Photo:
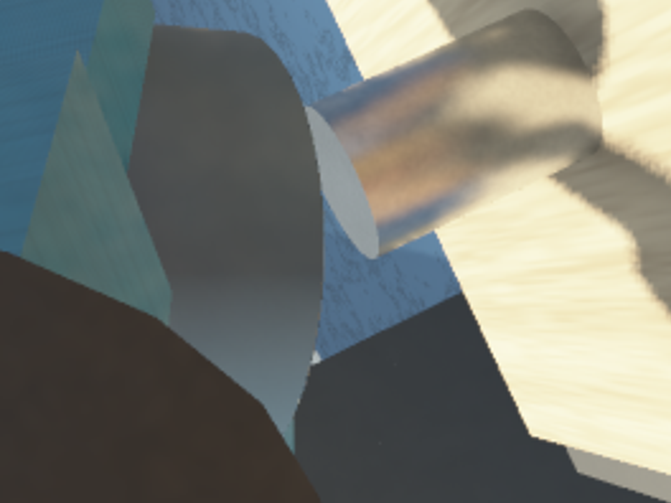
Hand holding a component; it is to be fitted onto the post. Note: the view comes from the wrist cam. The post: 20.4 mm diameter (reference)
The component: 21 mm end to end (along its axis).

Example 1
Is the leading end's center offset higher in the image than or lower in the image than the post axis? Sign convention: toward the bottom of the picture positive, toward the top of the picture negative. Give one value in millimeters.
1.5

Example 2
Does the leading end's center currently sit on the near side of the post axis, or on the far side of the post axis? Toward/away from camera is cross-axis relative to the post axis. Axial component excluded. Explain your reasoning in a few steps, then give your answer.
Leading end at (225, 248), post at (338, 182)
Gap along the axis ≈ 16.4 mm
Pushed straight on, it lands at (348, 191)
Its miss has a component of 5.8 px to the near side
Scale that way ≈ 1.9 px/mm
Offset = 5.8 / 1.9 = 3.1 mm
Final answer: near side

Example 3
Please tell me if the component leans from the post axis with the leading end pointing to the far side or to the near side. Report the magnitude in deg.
18° to the far side

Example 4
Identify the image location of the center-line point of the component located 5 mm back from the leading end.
(185, 248)

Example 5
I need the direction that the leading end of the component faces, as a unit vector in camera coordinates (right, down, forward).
[0.90, 0.05, 0.42]

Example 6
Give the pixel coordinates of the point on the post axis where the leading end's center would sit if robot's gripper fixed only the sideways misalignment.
(217, 238)

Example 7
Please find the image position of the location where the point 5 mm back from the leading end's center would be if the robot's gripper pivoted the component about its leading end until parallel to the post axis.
(186, 266)

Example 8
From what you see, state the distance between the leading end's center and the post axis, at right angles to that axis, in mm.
3.4
